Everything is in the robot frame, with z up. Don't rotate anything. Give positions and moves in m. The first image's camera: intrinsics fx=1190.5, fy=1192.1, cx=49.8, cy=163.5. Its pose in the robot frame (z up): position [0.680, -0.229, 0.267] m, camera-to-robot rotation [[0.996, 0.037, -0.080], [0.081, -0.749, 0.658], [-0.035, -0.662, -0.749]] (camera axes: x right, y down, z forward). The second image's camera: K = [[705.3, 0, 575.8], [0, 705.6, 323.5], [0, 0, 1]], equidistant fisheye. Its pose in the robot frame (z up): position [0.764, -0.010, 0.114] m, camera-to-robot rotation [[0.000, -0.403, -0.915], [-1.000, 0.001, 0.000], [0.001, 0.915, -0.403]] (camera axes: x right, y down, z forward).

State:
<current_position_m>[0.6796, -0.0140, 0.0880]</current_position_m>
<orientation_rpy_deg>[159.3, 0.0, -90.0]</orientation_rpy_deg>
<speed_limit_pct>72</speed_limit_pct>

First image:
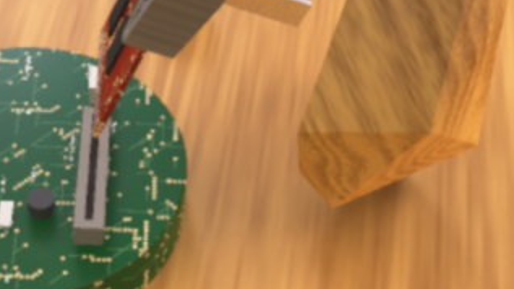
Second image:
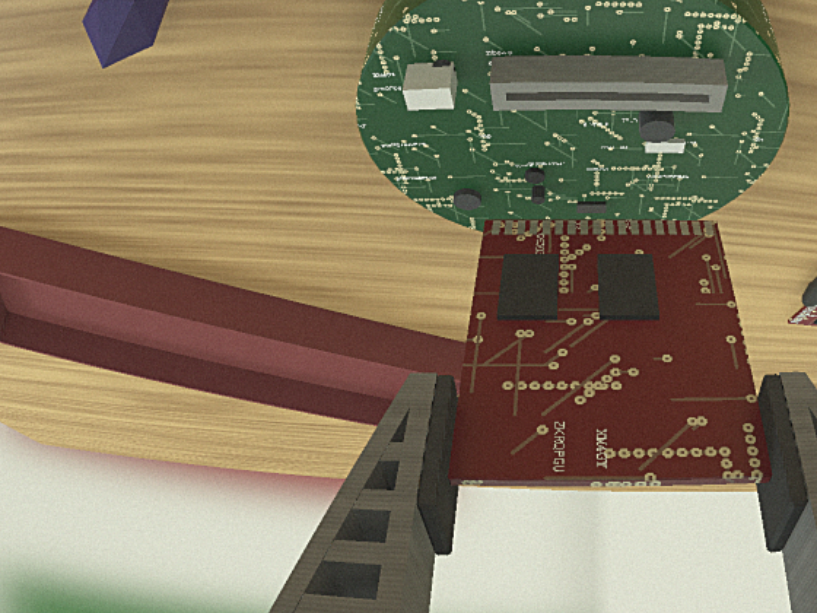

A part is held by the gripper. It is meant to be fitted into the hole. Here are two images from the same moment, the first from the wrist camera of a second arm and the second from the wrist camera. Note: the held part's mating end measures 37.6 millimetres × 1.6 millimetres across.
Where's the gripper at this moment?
[0.6796, -0.0140, 0.0880]

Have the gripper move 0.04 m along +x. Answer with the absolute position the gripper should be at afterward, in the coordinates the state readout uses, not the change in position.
[0.7196, -0.0140, 0.0880]
